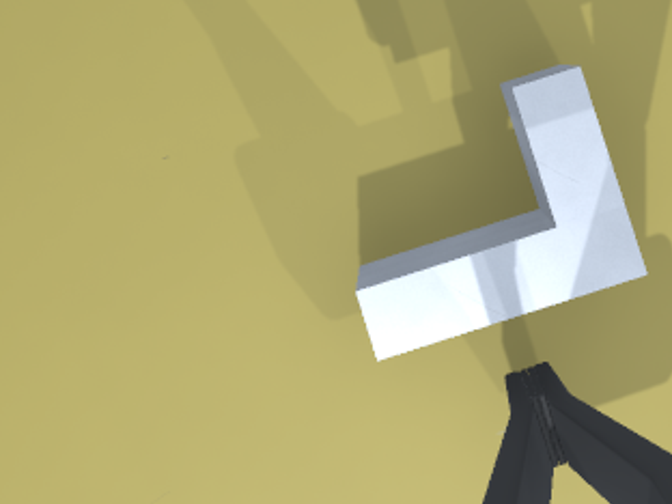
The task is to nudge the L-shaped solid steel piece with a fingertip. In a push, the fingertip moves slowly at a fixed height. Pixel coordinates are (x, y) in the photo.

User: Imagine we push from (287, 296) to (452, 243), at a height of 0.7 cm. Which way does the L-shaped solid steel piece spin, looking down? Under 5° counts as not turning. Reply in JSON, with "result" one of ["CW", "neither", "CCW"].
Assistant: {"result": "neither"}
